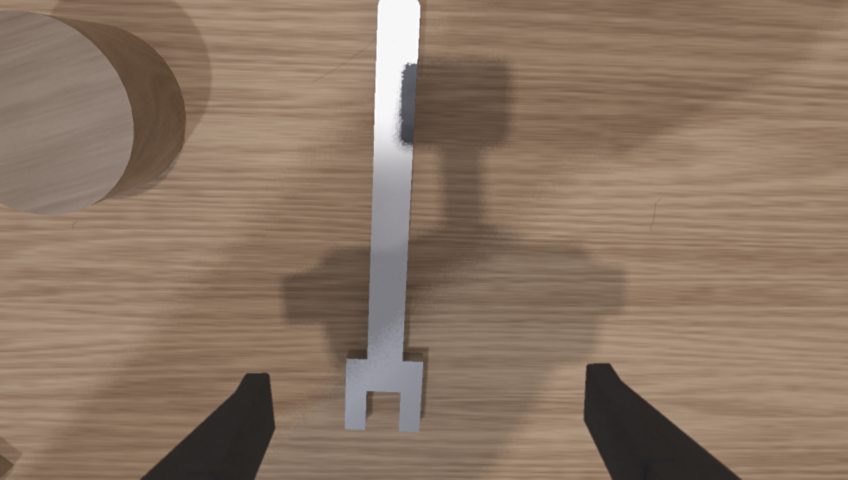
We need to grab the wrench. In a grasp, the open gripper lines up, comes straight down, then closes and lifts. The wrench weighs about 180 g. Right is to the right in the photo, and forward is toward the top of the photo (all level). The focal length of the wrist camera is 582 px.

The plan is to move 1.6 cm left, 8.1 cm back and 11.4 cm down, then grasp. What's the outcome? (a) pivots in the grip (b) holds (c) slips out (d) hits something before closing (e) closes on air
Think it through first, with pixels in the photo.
Open fingertips: [312, 425] and [459, 421]
Their height above the table: 0.3 cm
Way in: clear.
The fingers overlap it by 0.6 cm from their tips.
Width at the pads: 3.1 cm
Once gripped, the pads press on it head-on.
Weight: about 180 g
Center of mass: [389, 252], 7.5 cm horizontally from the middle of where it's gripped
The pads can hold that.
Answer: b
